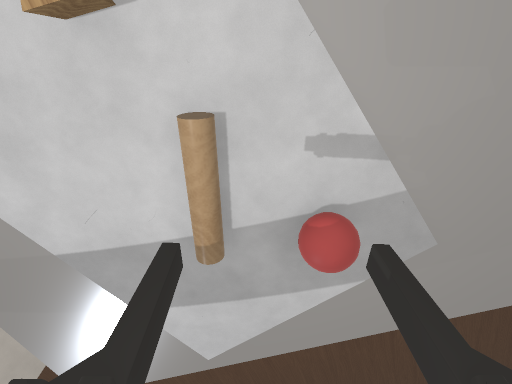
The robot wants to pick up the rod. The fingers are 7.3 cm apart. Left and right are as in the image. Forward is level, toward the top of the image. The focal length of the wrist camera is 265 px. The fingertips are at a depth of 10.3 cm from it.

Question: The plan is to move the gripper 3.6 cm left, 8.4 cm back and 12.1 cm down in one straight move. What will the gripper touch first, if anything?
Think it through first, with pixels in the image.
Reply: Path of the gripper's tip: [275, 255] to [224, 239]
Height above the table: 16.2 cm to 4.1 cm
Nothing is in the way.
Answer: Nothing
